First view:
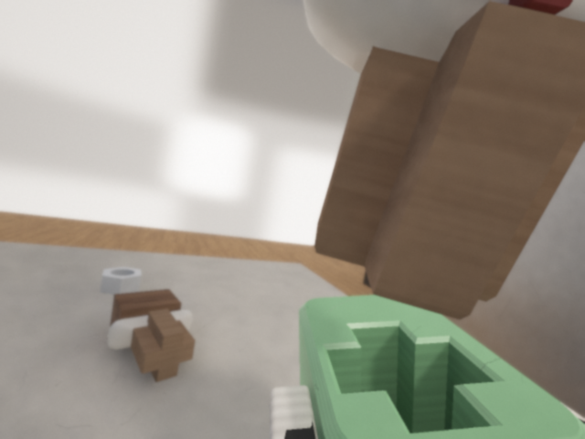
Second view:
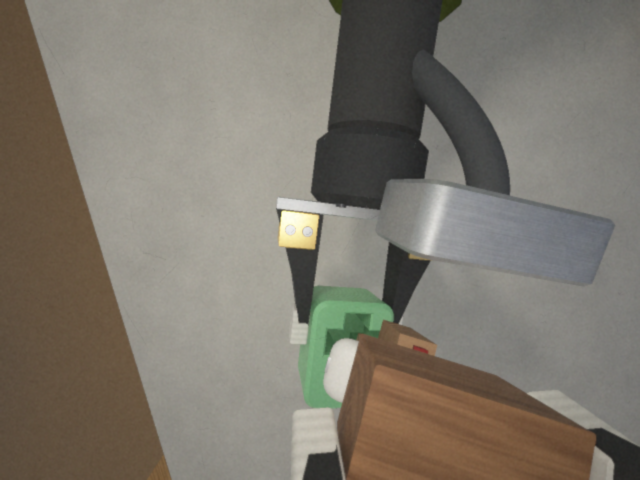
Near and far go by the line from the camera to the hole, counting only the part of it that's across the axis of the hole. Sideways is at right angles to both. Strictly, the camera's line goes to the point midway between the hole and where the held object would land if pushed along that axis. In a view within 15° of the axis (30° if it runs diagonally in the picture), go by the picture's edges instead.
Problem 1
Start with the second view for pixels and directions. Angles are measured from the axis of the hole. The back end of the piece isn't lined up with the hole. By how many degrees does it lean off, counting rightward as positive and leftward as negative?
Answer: -3°
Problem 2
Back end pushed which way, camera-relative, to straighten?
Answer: Away from the camera.
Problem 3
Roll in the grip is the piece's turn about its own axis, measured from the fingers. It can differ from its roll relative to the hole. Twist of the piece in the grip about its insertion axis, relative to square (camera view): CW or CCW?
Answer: CW
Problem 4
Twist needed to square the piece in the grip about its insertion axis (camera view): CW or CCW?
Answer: CCW
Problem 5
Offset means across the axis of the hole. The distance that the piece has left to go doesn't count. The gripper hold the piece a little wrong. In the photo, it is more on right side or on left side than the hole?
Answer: Right side
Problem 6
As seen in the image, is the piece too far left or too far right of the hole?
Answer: Too far right
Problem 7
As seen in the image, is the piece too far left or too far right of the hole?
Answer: Too far right
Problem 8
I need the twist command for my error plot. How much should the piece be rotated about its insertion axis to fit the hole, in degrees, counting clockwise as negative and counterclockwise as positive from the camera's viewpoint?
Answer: 11°
